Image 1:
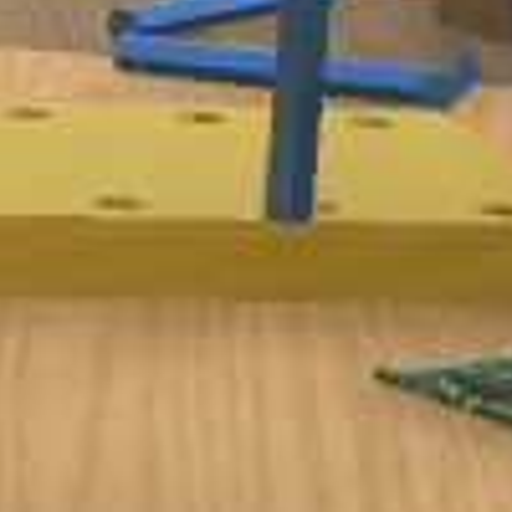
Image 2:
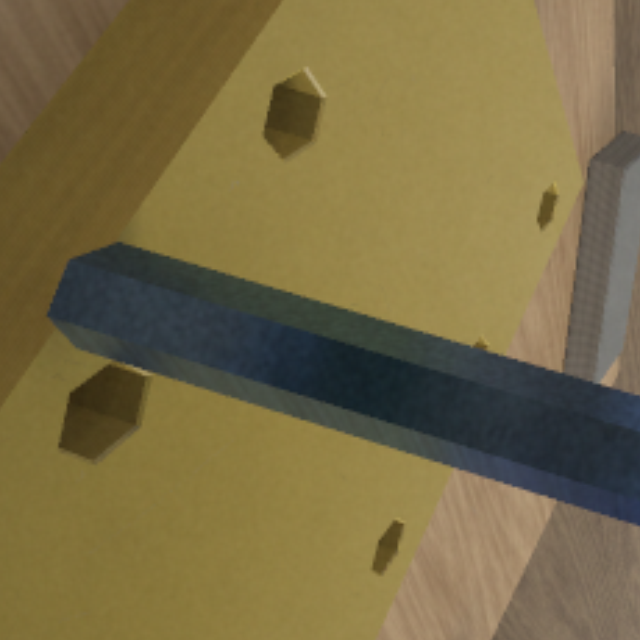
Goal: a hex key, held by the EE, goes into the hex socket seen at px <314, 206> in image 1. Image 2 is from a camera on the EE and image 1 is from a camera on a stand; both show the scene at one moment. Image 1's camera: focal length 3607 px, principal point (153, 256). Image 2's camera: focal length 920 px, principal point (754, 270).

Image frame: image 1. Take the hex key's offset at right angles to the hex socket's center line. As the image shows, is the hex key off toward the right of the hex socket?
No
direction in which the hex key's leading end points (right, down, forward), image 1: [-0.08, 0.97, 0.25]
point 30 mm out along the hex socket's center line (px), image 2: (429, 518)
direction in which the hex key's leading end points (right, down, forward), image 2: [-0.96, -0.26, 0.13]
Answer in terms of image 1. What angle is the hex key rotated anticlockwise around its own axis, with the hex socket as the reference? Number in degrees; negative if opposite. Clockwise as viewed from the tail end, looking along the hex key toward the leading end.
-13
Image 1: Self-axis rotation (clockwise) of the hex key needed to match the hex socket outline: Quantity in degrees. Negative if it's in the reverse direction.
-13
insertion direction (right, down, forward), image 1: [-0.07, 0.97, 0.22]
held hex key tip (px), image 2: (92, 292)
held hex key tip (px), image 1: (286, 217)
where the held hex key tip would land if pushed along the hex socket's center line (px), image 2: (89, 292)
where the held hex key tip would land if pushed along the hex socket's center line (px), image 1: (286, 218)
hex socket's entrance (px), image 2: (107, 411)
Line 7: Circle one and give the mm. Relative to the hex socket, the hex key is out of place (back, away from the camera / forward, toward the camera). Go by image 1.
Forward, toward the camera, 11.1 mm
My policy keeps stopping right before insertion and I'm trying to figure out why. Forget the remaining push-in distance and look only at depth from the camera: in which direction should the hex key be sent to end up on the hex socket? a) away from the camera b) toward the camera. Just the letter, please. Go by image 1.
a
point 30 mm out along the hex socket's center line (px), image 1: (329, 22)
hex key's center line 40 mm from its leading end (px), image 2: (559, 435)
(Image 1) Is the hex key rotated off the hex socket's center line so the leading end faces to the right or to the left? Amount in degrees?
0 degrees
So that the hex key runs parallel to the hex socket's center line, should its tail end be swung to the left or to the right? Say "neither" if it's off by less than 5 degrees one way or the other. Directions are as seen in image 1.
neither
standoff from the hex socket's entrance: 0.3 mm
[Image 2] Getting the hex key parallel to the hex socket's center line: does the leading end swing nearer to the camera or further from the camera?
nearer
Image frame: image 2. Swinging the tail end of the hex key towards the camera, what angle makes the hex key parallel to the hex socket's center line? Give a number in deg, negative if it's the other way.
-2
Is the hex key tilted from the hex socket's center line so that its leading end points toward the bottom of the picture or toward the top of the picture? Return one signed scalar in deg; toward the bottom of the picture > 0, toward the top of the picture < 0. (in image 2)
0
